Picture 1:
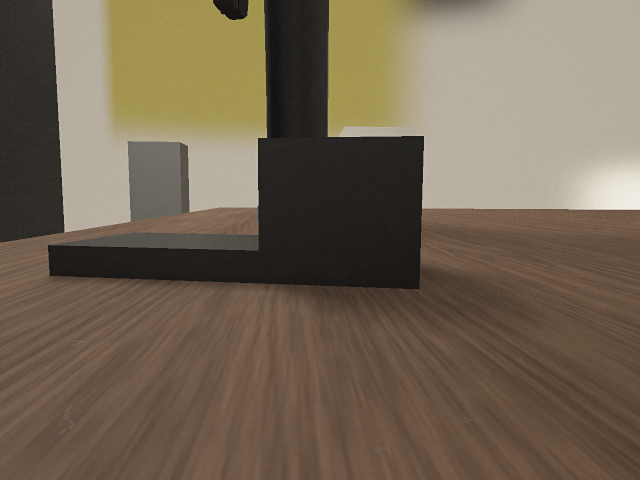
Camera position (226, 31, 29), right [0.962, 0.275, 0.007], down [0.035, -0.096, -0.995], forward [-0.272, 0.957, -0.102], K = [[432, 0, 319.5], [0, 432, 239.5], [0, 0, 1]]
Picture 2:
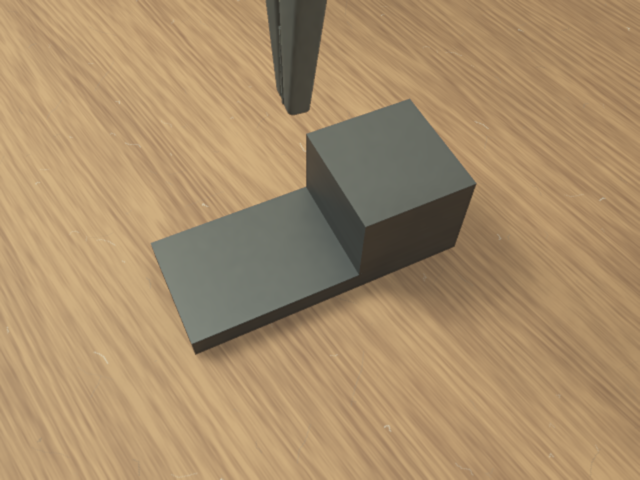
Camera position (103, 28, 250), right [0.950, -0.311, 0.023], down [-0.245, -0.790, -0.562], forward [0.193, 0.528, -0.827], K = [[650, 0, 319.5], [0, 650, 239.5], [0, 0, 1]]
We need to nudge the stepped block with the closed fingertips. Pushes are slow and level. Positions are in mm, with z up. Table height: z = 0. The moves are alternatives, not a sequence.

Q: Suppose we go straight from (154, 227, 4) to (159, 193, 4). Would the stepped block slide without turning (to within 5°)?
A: No

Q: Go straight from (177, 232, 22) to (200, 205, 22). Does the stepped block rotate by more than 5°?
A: Yes

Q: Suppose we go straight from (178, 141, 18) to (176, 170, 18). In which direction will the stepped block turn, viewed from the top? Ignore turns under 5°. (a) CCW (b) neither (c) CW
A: b

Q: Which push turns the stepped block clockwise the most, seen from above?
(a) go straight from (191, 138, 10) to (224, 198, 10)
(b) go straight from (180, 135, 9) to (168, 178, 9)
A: (b)
